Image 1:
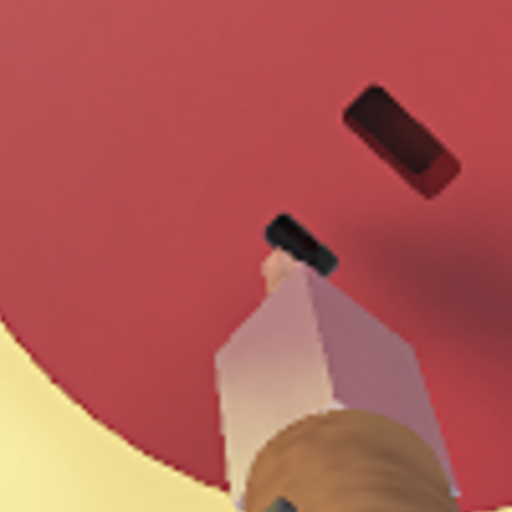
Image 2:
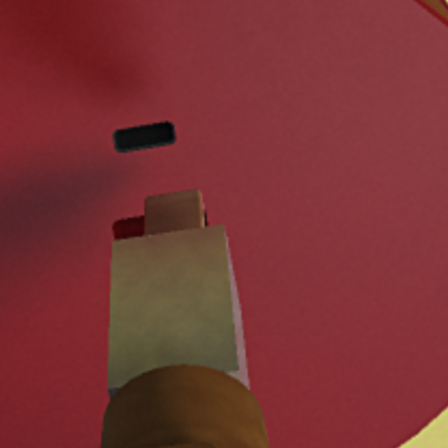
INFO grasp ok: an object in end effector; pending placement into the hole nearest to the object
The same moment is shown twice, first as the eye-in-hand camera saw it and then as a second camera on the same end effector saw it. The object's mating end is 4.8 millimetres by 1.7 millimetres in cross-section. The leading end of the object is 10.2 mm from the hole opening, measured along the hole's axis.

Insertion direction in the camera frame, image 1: [-0.15, -0.40, 0.90]
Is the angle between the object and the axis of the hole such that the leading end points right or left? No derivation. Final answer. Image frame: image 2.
Right
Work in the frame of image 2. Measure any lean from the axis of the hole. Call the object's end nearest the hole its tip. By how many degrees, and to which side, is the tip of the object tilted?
4° to the right
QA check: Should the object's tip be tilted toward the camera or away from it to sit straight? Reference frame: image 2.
The tip should be tilted 3° toward the camera.
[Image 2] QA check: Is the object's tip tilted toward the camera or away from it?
The tip is tilted 3° away from the camera.
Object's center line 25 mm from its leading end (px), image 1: (340, 470)
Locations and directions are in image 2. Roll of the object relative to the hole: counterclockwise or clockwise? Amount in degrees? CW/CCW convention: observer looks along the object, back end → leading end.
Counterclockwise, 2°
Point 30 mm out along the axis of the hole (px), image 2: (181, 358)
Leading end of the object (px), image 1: (297, 277)
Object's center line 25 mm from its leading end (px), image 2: (181, 396)
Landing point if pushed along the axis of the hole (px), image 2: (161, 137)
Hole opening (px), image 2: (144, 137)
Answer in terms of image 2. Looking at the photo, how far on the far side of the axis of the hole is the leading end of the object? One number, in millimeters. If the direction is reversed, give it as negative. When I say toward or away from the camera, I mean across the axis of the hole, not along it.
0.3
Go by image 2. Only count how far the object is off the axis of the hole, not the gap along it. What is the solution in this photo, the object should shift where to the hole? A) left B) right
A
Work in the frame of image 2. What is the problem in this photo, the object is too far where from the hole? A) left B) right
B
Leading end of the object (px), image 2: (173, 200)
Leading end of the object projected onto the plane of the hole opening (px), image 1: (287, 231)
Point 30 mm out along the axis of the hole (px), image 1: (339, 414)
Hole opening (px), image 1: (301, 248)
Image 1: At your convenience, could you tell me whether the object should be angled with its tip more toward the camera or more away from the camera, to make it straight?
Away
